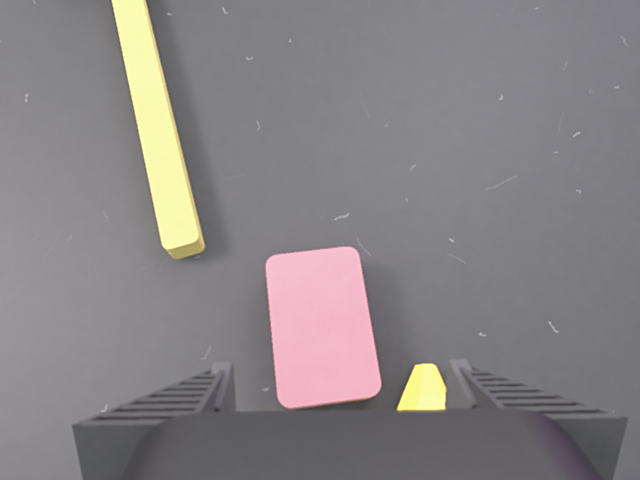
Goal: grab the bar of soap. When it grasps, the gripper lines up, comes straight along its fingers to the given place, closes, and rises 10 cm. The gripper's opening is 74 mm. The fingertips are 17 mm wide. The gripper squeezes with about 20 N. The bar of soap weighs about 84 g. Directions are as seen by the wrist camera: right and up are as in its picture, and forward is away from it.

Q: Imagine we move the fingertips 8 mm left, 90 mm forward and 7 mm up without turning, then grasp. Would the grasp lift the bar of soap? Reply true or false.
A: true
